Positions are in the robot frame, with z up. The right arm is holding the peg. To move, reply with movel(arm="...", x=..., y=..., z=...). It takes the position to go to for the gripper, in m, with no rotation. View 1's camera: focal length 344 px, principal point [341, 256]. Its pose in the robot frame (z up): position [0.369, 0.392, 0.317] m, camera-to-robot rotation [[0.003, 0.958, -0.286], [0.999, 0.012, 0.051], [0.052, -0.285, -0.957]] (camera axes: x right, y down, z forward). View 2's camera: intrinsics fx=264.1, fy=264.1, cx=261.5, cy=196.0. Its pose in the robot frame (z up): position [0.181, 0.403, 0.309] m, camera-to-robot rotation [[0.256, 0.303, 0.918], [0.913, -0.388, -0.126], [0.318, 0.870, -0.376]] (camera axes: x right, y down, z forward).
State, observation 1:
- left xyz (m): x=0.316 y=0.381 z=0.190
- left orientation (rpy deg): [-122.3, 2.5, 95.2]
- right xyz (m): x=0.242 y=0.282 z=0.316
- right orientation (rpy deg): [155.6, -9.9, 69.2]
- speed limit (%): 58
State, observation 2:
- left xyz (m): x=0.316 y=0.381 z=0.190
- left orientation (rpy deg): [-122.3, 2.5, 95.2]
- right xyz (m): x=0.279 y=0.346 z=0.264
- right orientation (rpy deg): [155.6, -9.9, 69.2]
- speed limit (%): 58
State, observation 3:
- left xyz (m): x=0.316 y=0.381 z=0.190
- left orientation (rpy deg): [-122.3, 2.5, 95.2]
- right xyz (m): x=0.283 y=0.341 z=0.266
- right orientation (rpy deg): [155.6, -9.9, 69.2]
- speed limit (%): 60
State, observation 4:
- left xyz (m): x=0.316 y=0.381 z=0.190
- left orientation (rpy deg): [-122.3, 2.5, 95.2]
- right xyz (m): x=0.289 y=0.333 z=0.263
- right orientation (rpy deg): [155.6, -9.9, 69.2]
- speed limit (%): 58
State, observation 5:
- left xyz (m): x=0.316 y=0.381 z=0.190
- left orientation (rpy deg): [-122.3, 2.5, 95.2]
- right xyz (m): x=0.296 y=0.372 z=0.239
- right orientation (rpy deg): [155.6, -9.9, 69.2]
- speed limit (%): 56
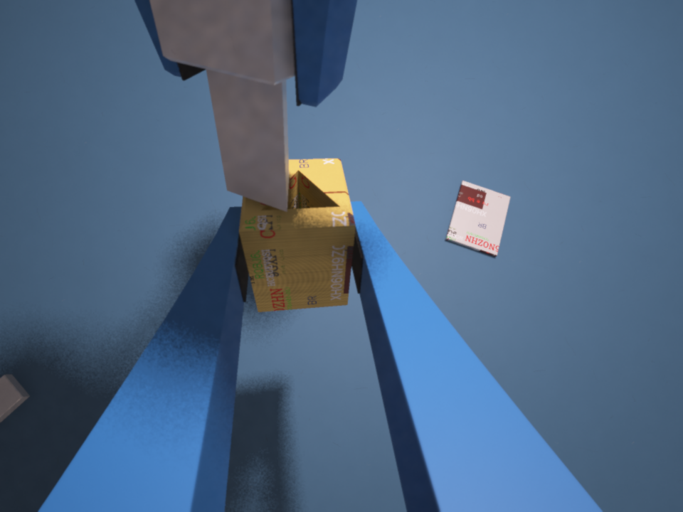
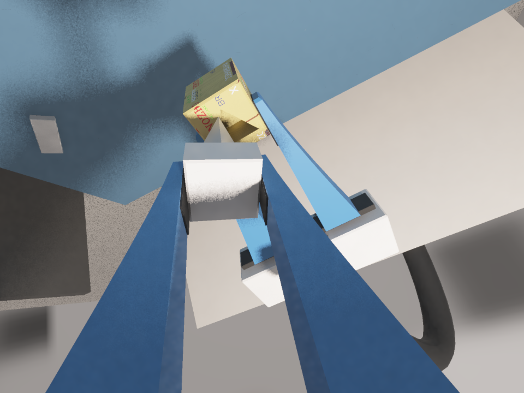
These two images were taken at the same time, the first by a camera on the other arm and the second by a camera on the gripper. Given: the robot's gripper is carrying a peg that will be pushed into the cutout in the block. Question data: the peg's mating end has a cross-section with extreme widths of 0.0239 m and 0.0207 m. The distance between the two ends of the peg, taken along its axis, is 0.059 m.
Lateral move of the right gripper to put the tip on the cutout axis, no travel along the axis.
movel(arm="right", x=0.296, y=0.383, z=0.239)

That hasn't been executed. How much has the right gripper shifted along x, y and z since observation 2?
x=0.017 y=0.026 z=-0.025

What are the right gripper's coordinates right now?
x=0.296 y=0.372 z=0.239

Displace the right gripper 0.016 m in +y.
movel(arm="right", x=0.296, y=0.388, z=0.239)
